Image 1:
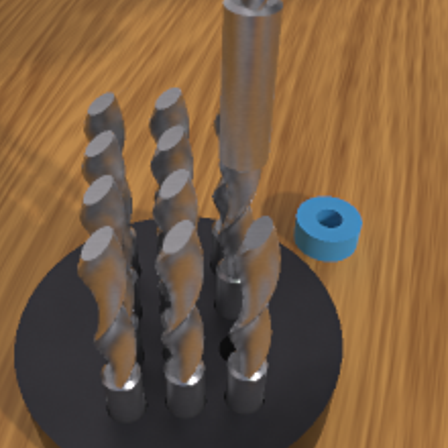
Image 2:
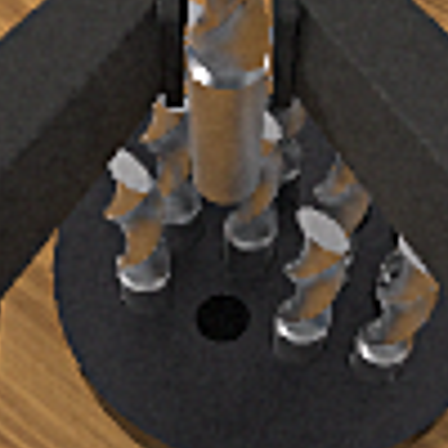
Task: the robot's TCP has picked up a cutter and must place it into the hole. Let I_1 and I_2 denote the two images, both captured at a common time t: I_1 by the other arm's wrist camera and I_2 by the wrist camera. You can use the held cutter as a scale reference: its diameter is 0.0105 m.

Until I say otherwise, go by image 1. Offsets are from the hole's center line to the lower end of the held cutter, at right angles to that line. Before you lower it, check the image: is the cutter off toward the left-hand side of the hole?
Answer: Yes
